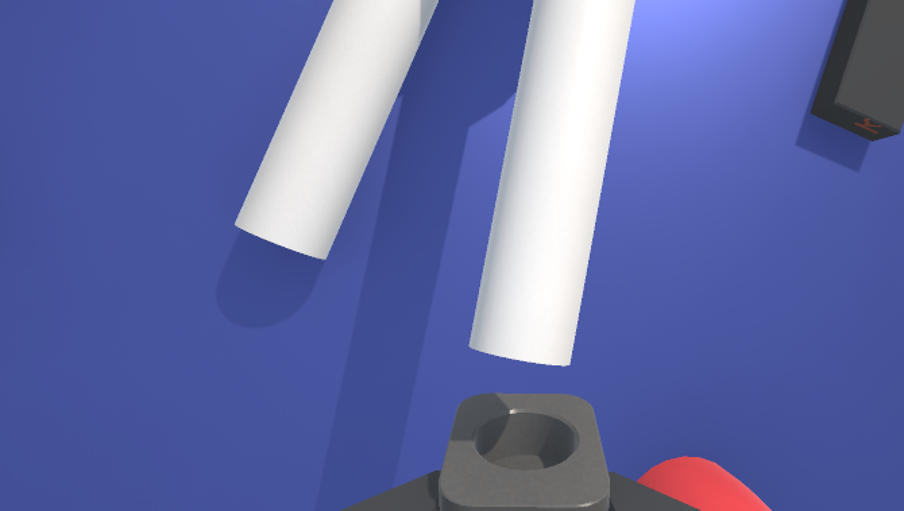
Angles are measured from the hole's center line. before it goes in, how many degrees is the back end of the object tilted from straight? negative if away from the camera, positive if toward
-18.7°

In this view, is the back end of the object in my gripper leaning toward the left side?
No

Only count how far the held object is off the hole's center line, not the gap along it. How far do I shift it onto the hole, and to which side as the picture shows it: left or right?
1.2 mm to the right

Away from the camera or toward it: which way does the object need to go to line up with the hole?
away

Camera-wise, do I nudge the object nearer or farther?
farther
